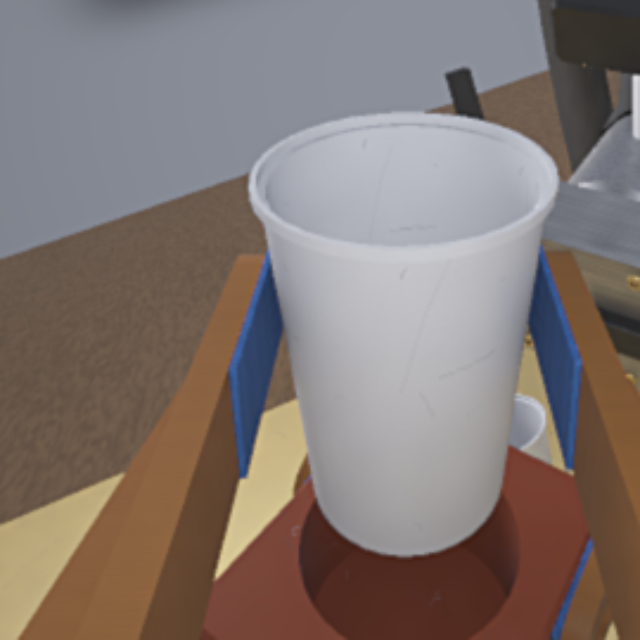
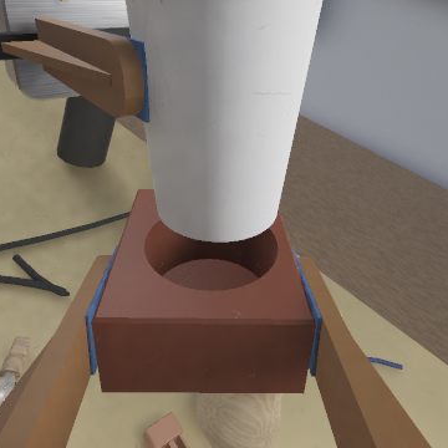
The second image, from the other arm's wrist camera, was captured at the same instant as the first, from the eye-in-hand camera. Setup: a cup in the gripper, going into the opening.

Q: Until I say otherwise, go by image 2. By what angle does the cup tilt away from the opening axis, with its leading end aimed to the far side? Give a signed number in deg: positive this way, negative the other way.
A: 0

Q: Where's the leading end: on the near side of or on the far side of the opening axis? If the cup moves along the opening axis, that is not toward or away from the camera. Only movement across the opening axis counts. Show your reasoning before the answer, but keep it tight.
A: Image 2: leading end at (217, 205), opening at (211, 241)
Image 1: leading end at (408, 465), opening at (410, 536)
Let g be the gap along the axis, d the offset away from image 2's camera, and s the offset to the right in image 2
s ≈ 1.7 mm
In image 2 it looks 11.4 mm out along the axis: 0.79 g + 0.61 d = 11.4
In image 1 it looks 12.1 mm out along the axis: 0.63 g - 0.63 d + 0.45 s = 12.1
Solving: g = 16.0 mm, d = -2.0 mm
Answer: near side

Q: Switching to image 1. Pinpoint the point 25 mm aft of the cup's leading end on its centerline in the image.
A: (407, 365)

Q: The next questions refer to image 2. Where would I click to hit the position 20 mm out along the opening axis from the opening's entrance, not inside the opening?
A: (212, 191)

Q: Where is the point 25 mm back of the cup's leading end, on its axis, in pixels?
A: (219, 132)

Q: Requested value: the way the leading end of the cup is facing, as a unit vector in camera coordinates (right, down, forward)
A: [-0.02, 0.92, 0.39]

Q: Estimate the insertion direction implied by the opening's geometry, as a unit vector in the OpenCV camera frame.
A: [-0.02, 0.92, 0.40]

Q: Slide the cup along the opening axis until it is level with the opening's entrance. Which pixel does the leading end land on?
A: (216, 245)

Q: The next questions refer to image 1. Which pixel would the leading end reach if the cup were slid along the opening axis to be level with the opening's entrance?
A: (408, 525)
